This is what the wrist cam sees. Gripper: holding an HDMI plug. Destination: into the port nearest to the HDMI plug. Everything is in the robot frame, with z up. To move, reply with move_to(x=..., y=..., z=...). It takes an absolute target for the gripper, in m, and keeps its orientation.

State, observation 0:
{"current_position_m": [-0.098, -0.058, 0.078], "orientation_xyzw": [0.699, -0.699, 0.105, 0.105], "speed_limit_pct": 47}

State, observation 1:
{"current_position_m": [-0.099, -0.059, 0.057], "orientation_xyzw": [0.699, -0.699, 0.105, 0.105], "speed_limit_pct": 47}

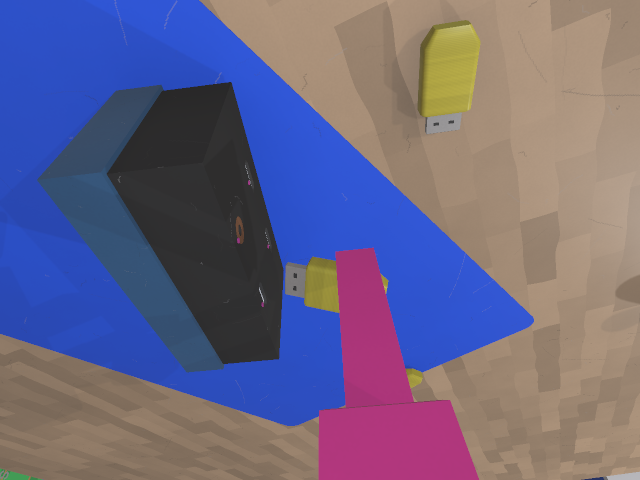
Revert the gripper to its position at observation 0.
move_to(x=-0.098, y=-0.058, z=0.078)
